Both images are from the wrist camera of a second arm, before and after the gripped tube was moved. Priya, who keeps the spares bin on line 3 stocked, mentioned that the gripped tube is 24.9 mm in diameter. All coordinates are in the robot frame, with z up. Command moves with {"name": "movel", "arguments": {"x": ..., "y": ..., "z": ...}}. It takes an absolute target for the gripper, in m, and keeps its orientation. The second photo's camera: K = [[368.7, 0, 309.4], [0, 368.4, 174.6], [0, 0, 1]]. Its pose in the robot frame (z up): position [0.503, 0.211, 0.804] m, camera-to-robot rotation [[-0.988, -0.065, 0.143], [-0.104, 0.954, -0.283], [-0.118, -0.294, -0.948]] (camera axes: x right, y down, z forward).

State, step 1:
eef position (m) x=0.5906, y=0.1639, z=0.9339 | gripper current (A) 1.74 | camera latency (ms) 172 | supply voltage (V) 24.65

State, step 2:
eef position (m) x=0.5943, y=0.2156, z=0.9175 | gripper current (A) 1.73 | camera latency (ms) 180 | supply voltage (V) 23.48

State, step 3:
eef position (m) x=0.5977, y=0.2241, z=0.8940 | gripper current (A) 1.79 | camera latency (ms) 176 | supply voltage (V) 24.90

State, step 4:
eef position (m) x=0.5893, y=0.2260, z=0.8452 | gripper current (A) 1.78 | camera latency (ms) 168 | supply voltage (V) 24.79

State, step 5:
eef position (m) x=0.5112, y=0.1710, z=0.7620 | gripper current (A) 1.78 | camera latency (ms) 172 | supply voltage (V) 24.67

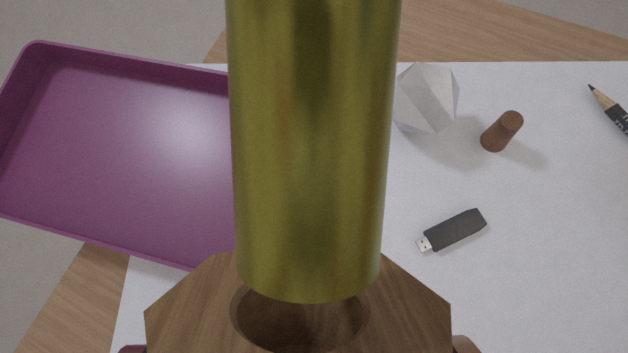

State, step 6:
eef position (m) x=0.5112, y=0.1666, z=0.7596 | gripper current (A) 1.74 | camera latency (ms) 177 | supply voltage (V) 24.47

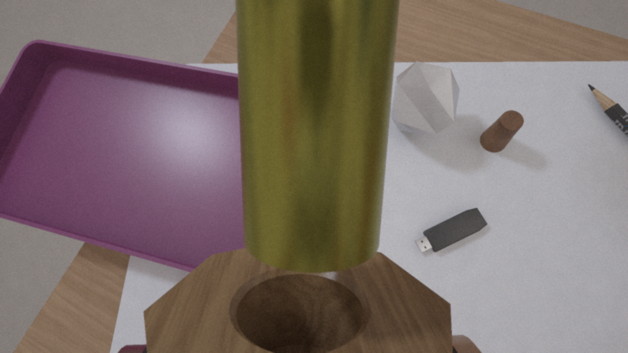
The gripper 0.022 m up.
{"name": "movel", "arguments": {"x": 0.5112, "y": 0.1666, "z": 0.7816}}
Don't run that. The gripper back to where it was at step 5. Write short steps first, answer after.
Now at x=0.5112, y=0.1666, z=0.7596
Move by x=0.0000, y=0.0044, z=0.0024
x: 0.5112 + 0.0000 = 0.5112
y: 0.1666 + 0.0044 = 0.1710
z: 0.7596 + 0.0024 = 0.7620
Final answer: {"name": "movel", "arguments": {"x": 0.5112, "y": 0.1710, "z": 0.7620}}
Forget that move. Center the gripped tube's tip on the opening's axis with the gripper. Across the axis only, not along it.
{"name": "movel", "arguments": {"x": 0.5135, "y": 0.1654, "z": 0.7578}}
